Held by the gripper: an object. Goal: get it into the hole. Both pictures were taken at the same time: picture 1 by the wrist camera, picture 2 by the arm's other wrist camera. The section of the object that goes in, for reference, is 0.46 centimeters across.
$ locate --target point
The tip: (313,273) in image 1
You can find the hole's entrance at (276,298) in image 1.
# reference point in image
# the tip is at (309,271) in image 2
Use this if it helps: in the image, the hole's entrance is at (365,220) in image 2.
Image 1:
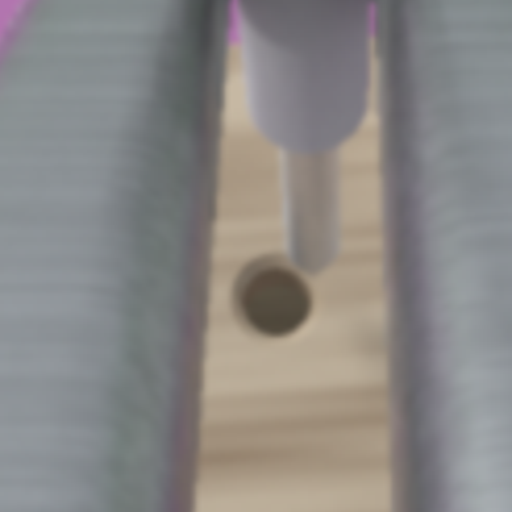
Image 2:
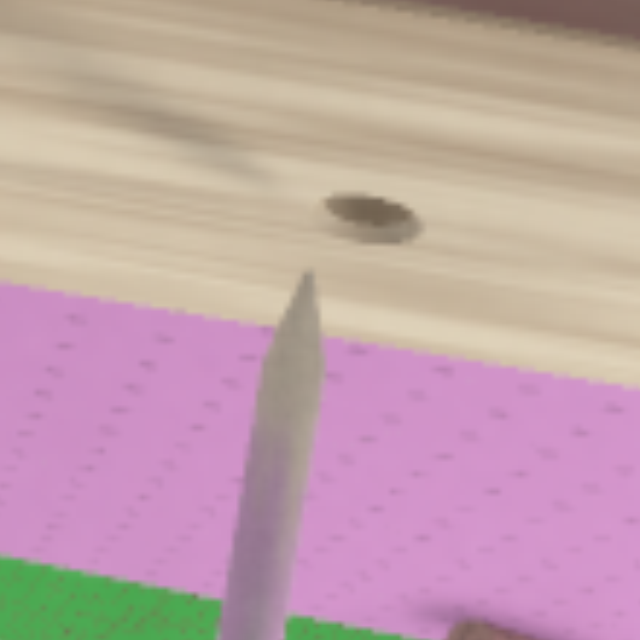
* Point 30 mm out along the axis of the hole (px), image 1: (267,166)
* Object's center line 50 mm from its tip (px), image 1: (305,17)
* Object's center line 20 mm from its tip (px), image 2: (264,550)
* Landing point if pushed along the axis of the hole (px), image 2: (318,216)
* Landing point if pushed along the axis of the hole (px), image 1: (313,288)

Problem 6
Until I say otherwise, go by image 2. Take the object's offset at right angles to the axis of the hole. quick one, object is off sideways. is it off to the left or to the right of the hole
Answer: to the left

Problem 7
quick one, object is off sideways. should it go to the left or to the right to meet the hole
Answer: to the right

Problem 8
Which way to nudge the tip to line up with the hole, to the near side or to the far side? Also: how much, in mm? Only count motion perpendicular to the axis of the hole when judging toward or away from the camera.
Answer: Near side, 0.5 mm

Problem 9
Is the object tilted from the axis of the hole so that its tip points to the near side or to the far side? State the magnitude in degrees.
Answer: 0.0°
